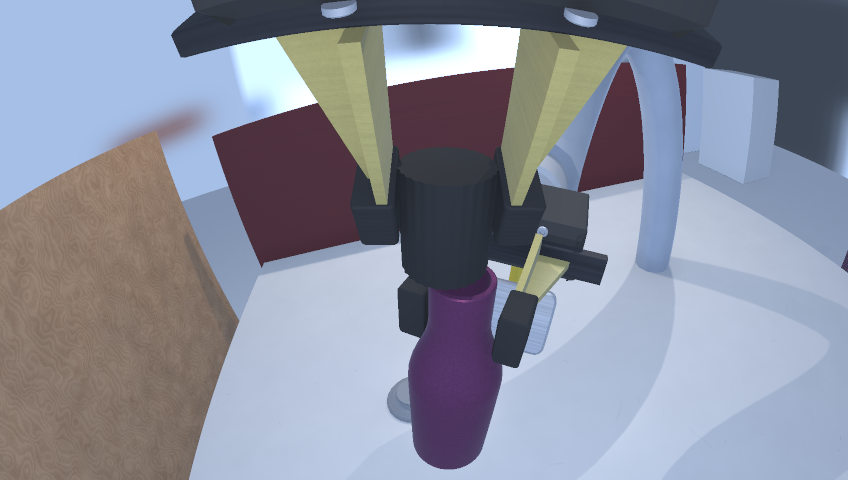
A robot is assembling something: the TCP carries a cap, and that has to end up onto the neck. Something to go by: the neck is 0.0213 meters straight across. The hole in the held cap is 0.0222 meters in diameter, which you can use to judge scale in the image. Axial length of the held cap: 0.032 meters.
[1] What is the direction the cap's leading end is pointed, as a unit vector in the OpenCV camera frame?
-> [0.01, 0.82, 0.57]
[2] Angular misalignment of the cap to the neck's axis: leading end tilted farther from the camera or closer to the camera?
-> farther
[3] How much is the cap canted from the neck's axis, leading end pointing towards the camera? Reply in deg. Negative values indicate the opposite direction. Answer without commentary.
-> -3
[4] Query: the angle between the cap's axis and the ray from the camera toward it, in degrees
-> 52 deg
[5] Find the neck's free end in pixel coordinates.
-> (463, 277)
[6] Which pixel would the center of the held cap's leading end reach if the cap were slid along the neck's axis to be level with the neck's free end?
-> (444, 272)
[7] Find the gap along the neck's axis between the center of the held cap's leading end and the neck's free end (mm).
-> 4.3 mm
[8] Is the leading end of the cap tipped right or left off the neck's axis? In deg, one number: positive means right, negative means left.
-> 0
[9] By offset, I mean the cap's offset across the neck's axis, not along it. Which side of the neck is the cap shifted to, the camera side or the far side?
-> The far side, 2.4 mm.
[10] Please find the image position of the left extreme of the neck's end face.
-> (429, 276)
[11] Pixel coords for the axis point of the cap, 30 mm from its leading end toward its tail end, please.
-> (447, 169)
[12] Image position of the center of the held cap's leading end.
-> (444, 260)
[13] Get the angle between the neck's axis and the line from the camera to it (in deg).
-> 52 deg
